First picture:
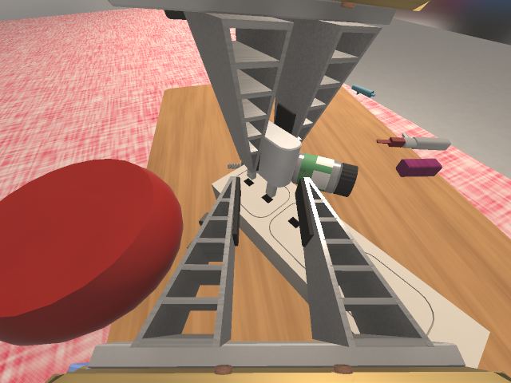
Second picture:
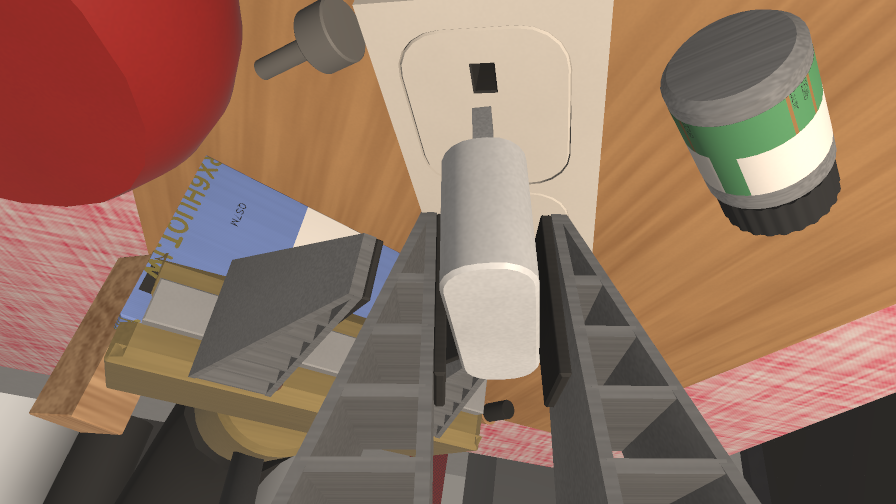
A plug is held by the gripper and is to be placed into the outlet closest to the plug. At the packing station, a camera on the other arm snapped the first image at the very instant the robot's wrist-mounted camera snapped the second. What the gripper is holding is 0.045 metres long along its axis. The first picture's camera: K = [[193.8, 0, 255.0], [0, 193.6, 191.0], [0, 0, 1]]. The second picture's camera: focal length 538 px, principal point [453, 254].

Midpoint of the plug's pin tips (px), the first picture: [260, 185]
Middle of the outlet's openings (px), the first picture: [257, 190]
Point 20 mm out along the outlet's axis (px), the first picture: [257, 172]
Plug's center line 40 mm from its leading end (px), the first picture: [267, 137]
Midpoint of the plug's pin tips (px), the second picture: [486, 154]
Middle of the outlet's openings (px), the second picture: [489, 117]
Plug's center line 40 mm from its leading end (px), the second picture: [494, 309]
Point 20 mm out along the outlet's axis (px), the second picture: [479, 183]
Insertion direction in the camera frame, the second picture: [0.14, -0.83, 0.54]
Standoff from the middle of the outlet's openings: 8.3 mm
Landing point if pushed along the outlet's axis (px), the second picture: [490, 128]
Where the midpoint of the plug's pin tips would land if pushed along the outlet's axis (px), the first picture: [260, 192]
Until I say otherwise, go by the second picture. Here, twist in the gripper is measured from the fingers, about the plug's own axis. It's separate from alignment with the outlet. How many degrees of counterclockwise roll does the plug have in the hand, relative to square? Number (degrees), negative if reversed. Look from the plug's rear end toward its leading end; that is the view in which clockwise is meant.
9
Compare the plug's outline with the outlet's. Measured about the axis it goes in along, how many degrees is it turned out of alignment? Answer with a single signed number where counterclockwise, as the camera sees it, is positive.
-2 degrees
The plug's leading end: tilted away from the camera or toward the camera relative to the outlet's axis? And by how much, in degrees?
Away, 2°
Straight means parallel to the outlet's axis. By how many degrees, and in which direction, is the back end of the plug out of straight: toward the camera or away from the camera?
2°, toward the camera
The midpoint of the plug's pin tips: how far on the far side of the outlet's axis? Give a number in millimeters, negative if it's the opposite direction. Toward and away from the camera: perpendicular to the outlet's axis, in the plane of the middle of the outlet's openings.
3.3
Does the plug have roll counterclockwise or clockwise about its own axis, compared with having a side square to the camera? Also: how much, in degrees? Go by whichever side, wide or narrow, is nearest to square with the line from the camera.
Counterclockwise, 2°
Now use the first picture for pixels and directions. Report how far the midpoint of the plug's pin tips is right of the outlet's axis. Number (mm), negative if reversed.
2.2
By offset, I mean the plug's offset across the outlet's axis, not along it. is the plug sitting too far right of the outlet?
yes
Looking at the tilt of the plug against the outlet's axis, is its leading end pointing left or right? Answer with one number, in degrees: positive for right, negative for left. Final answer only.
-6
